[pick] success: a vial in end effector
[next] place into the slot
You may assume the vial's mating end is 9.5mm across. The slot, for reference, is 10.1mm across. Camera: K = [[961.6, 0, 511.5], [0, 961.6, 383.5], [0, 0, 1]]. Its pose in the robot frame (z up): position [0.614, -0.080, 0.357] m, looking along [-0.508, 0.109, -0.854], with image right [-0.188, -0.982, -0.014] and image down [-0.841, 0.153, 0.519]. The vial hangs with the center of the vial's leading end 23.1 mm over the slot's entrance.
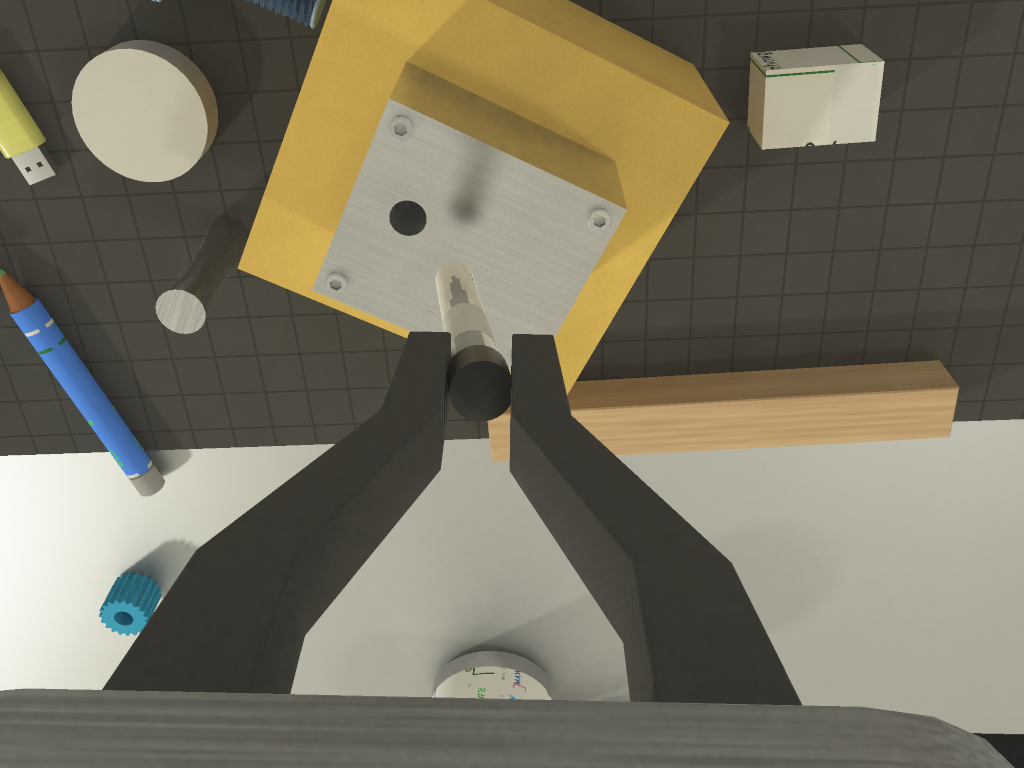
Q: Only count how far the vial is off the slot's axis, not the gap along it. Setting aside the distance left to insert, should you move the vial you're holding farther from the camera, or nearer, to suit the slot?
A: Nearer
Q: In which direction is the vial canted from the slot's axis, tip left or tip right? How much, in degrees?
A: Left, 5°
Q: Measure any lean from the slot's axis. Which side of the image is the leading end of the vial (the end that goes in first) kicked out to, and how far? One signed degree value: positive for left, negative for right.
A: 5°
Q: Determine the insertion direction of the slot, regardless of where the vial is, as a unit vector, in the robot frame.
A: [0.00, 0.00, -1.00]
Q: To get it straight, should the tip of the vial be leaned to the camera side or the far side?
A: Lean it 12° to the camera side.
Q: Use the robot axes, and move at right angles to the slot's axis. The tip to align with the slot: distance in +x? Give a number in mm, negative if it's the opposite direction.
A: +9
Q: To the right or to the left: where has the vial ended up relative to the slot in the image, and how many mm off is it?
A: To the right, 15 mm
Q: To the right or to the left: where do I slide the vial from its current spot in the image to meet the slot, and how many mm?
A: To the left, 15 mm
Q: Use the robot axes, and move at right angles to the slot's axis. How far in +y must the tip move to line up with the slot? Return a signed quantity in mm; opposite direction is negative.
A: +12
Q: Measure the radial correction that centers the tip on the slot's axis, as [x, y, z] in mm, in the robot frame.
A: [9.4, 12.2, 0.0]
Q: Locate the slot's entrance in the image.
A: [408, 218]
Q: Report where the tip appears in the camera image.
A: [454, 279]
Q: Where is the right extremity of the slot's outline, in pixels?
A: [426, 222]
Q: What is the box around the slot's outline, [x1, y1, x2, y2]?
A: [389, 200, 426, 235]
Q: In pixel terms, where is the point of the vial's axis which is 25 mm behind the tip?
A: [460, 306]
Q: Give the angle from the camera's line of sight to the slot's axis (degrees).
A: 23°
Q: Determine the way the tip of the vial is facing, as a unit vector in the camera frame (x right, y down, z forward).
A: [-0.12, -0.35, 0.93]
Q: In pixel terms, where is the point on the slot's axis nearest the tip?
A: [398, 253]
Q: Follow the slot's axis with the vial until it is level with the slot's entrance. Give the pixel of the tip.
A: [459, 242]
